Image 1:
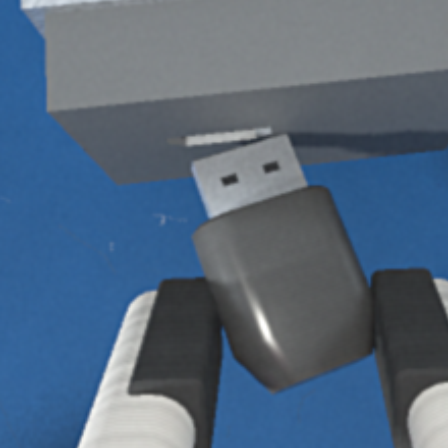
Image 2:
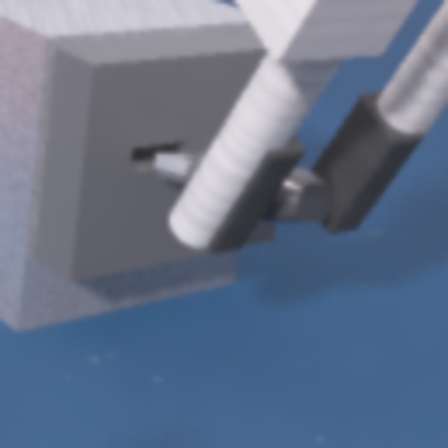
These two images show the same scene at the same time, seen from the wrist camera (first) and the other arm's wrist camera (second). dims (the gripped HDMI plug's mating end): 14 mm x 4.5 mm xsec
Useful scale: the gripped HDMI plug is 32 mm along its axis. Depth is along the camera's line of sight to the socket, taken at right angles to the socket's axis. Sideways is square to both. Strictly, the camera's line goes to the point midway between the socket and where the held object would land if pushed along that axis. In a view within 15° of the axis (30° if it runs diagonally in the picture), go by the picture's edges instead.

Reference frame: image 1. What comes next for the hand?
Tilt the gripped HDMI plug's tail end 15 degrees left and 5 degrees to the far side, pivoting on its tip. Twist it 13 degrees counterclockwise, as seen from its tail end. Move the gripped HDMI plug 2.3 mm left and 1.3 mm to the near side. Then guide it straight in.

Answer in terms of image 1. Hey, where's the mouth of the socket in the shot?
[220, 137]

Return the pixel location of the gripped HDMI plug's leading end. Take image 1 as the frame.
[238, 152]

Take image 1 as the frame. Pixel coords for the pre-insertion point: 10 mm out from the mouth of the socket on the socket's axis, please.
[226, 207]

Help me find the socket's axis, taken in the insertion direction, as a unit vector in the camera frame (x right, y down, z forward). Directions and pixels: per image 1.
[-0.11, -0.95, 0.31]

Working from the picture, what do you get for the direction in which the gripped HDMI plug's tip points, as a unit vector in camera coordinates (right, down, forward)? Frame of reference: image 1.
[-0.36, -0.86, 0.36]

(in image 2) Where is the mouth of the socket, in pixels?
[159, 156]

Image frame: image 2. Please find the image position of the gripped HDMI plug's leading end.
[173, 165]

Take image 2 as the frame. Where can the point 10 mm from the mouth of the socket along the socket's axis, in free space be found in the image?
[191, 173]

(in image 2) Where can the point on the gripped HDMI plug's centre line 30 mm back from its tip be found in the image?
[304, 200]

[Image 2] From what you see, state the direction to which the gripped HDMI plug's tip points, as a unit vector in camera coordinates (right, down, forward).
[-0.80, -0.14, 0.59]

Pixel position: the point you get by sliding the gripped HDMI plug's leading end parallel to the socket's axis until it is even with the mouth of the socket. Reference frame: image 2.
[167, 161]

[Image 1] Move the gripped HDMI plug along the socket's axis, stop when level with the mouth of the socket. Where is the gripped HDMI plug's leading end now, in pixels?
[236, 138]
